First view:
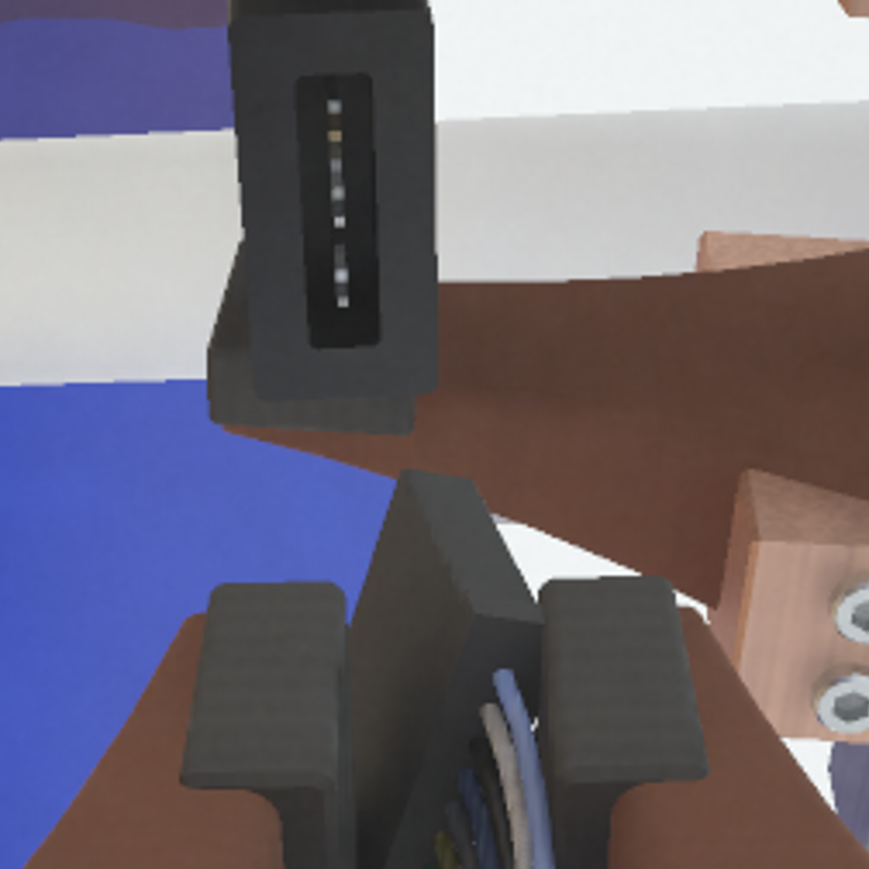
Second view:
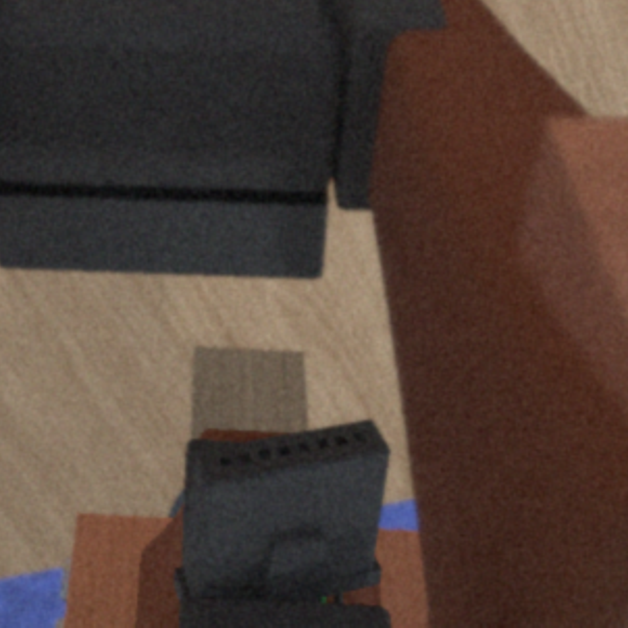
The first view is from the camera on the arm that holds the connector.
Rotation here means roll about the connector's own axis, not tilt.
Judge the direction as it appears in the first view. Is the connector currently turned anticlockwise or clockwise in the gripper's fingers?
clockwise
